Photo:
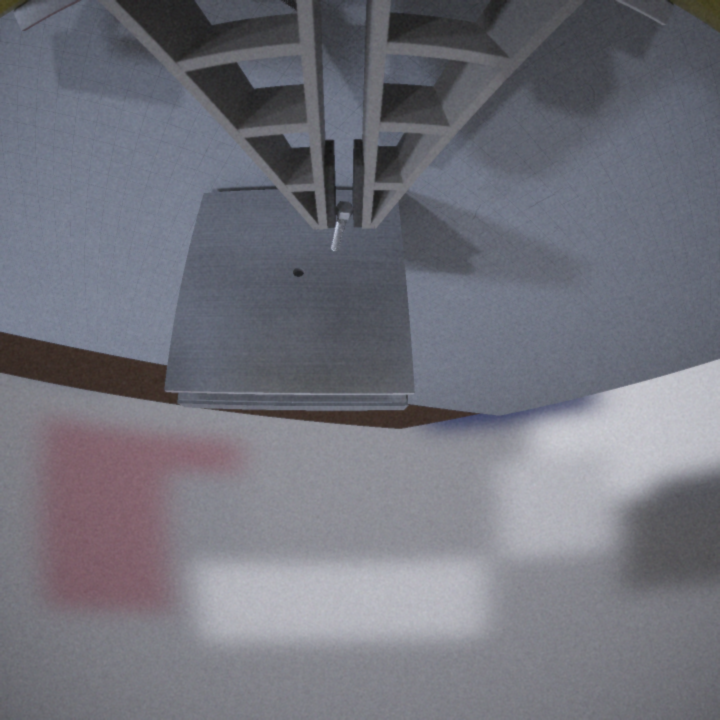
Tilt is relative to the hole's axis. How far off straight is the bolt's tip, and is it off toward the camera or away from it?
6°, away from the camera
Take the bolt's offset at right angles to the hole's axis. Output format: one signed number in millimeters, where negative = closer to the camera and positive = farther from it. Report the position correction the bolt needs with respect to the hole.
5.6
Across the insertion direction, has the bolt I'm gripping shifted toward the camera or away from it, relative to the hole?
It has shifted toward the camera.
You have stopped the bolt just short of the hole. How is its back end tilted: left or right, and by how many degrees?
Right, 5°
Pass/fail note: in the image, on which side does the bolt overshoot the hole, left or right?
Right
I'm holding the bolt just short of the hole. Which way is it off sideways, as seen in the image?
Right.
